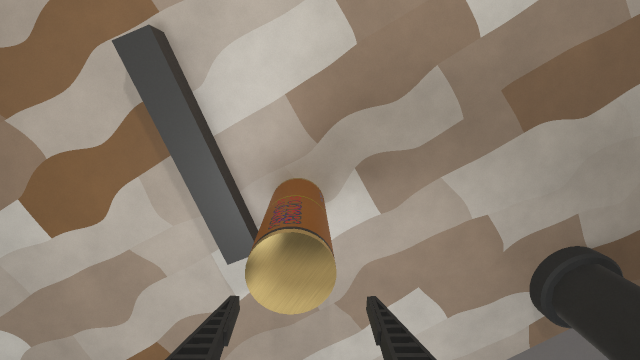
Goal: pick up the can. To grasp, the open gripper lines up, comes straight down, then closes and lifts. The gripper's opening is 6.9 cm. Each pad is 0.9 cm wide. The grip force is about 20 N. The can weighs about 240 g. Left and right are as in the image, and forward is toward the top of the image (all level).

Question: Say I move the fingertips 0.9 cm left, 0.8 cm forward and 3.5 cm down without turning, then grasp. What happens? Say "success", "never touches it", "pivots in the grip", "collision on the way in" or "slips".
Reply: success
